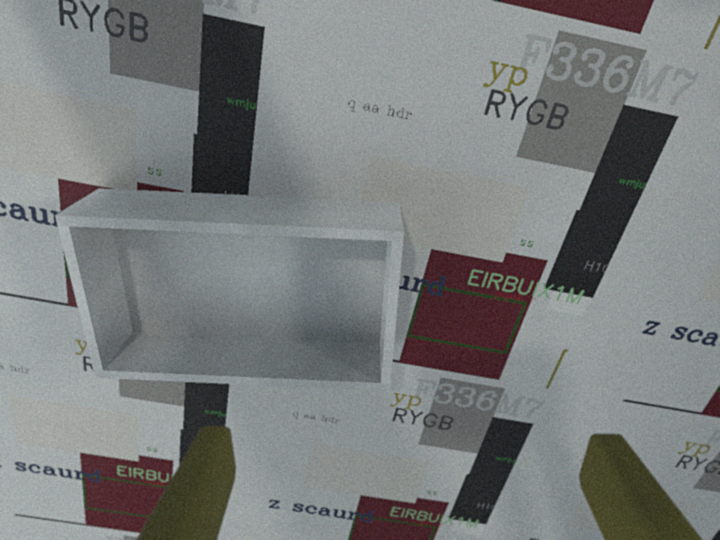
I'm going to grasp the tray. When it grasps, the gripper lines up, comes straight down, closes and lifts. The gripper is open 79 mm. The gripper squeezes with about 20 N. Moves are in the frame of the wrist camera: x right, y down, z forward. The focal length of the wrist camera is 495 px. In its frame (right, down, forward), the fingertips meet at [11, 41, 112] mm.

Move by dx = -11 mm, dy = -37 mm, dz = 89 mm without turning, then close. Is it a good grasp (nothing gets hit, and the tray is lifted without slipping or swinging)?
Yes

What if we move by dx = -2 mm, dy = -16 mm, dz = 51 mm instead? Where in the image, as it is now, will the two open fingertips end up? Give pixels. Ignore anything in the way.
[268, 345] and [508, 349]

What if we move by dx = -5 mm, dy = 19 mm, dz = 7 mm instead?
[221, 517] and [550, 524]

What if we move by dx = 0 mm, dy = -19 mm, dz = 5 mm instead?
[238, 363] and [575, 369]

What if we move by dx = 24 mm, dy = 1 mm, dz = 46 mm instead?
[344, 400] and [593, 404]

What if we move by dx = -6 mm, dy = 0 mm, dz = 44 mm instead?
[249, 399] and [500, 403]
